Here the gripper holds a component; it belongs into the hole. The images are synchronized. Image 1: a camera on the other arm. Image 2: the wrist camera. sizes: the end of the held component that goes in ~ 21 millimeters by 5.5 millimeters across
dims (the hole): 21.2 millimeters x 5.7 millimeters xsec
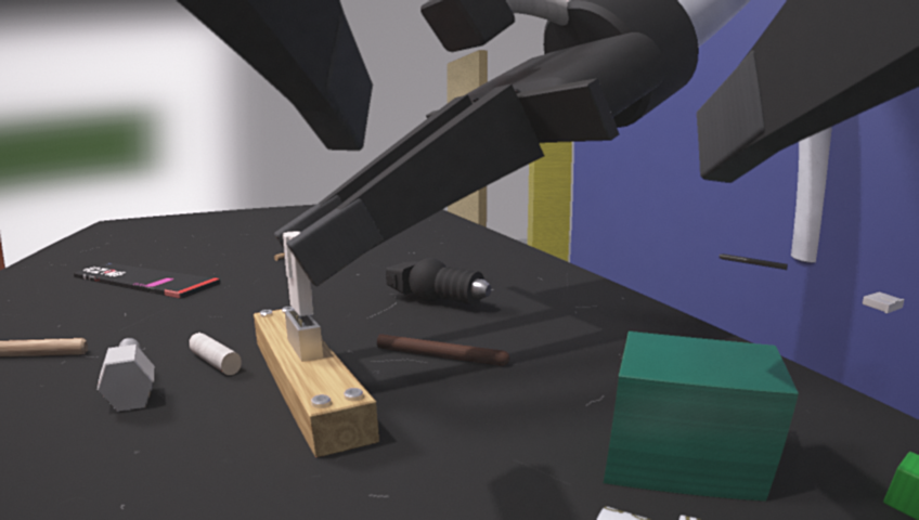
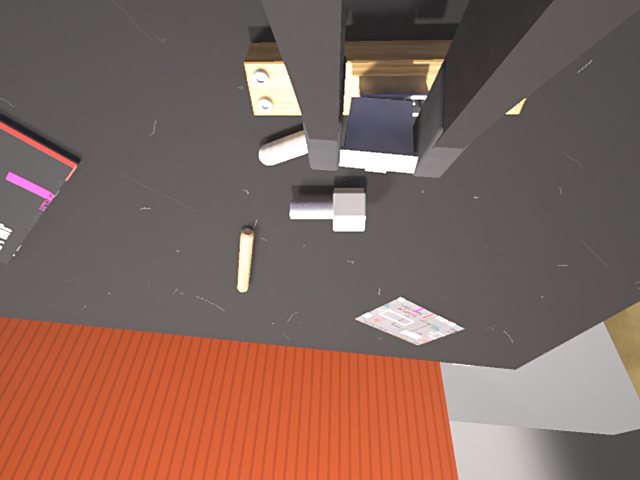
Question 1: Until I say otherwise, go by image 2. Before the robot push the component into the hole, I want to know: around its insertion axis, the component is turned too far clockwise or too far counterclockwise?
Too far clockwise
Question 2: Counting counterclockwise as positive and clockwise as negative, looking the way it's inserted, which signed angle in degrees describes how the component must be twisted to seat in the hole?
3°
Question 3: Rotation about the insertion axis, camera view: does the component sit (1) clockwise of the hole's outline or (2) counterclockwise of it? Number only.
1
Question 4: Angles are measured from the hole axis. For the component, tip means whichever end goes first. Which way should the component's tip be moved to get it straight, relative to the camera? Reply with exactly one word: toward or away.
toward
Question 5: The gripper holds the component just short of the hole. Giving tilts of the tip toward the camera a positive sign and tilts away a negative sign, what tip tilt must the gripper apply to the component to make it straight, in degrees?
+2°
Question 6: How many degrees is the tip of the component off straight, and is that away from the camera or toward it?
2°, away from the camera
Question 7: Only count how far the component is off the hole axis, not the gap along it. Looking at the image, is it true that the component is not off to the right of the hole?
Yes
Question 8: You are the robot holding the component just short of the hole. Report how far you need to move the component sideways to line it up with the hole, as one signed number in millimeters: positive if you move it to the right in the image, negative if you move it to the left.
+4 mm
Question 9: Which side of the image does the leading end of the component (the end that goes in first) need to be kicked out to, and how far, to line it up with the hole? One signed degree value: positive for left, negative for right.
5°
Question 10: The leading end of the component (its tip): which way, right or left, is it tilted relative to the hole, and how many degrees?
Right, 5°
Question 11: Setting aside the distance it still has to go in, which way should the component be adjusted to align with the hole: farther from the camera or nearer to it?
Farther
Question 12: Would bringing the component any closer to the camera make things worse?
Yes
